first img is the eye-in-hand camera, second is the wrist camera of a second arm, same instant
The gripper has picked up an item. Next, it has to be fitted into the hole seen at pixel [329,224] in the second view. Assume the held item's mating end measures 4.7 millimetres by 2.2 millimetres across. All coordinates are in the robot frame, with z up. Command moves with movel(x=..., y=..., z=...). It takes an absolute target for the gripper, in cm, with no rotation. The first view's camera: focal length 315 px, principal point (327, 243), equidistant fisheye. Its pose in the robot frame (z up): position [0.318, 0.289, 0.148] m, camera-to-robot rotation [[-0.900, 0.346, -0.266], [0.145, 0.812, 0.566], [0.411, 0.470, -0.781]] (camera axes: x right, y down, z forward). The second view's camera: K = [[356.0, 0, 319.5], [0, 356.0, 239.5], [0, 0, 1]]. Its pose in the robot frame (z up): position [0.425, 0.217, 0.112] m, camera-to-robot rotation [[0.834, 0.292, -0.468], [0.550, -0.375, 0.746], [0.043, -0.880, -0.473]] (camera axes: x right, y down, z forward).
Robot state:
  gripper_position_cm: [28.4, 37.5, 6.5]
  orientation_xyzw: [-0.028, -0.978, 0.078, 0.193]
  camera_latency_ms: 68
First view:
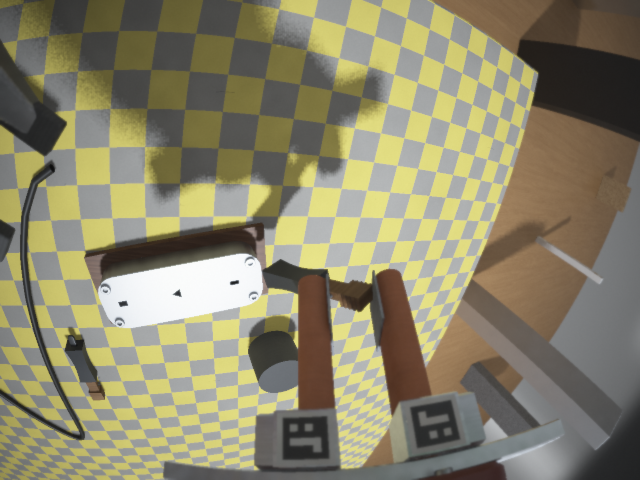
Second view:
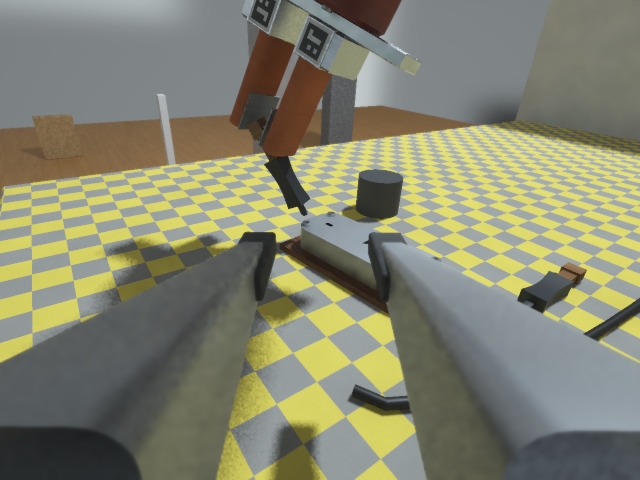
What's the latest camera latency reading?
68 ms
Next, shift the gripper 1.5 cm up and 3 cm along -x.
movel(x=25.4, y=37.5, z=8.0)
